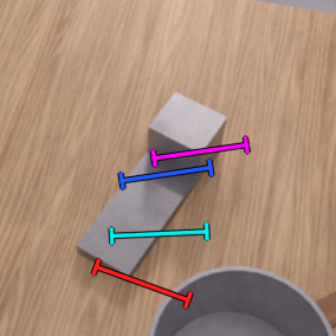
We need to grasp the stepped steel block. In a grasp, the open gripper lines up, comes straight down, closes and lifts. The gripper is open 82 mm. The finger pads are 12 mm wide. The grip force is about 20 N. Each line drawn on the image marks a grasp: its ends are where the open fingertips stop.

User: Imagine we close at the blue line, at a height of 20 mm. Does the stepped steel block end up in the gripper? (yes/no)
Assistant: no
